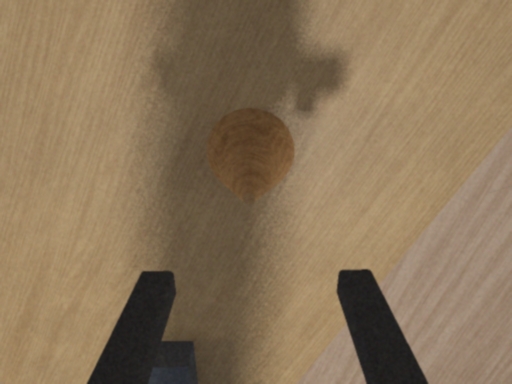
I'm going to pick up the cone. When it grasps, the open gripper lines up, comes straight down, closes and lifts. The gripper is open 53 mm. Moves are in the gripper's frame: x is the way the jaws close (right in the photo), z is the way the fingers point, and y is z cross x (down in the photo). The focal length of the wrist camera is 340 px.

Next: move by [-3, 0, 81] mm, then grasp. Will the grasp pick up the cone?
Yes
